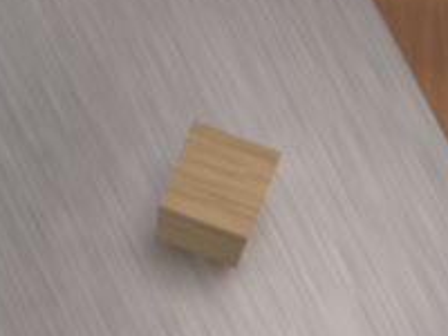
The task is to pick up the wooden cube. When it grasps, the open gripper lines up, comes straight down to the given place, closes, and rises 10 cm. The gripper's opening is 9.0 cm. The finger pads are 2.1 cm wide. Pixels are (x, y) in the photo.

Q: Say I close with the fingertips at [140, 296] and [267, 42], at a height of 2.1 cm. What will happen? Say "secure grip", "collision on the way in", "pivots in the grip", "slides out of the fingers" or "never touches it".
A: secure grip
